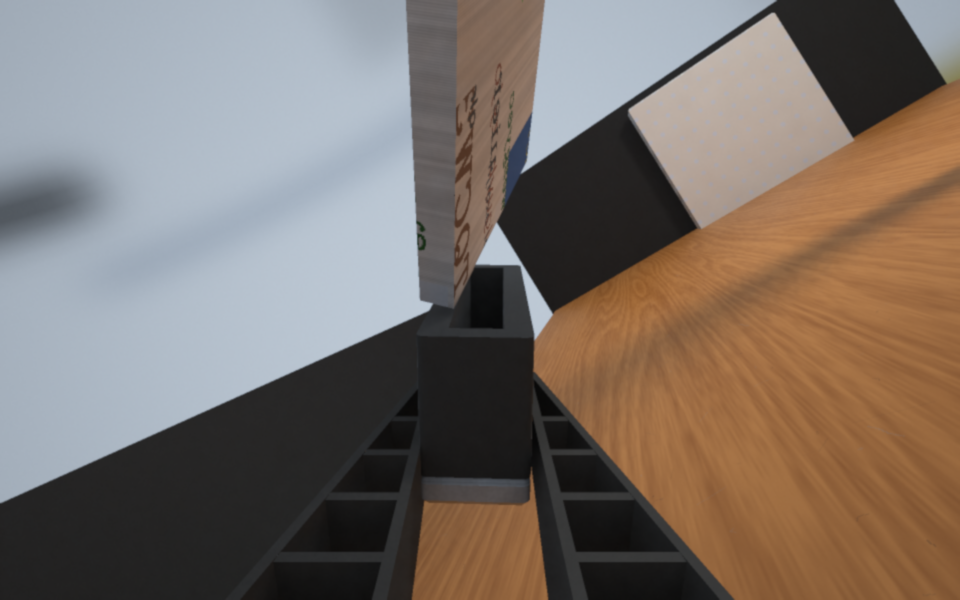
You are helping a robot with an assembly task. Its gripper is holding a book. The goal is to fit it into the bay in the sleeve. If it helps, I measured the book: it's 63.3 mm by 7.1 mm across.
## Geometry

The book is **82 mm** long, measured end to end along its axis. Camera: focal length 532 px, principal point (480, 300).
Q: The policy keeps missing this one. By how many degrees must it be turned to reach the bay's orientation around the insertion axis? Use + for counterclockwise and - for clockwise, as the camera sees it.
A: 14°
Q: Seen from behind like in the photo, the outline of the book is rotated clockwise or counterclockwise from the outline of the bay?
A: clockwise
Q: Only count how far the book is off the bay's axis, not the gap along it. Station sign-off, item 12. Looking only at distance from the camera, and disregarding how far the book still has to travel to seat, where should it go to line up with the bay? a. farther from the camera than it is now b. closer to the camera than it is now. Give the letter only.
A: b
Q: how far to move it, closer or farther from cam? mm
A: closer, 3.3 mm
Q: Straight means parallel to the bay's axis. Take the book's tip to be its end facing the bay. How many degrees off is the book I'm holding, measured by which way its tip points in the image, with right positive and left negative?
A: -2°
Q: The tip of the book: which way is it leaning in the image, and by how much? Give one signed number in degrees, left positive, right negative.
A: 2°
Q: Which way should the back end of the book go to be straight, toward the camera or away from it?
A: Away from the camera, by 30°.
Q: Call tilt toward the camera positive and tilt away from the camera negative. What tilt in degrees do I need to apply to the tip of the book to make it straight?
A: +30°
